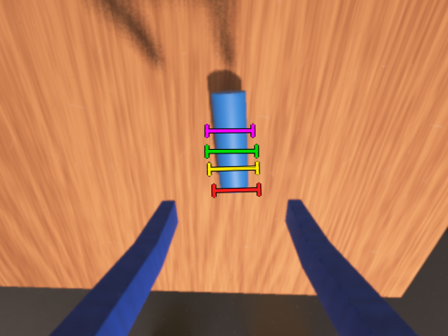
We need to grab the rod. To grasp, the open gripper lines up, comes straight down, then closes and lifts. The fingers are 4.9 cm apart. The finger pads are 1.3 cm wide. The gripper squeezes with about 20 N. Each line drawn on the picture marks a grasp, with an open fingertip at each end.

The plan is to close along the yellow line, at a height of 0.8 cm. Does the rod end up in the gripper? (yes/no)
yes
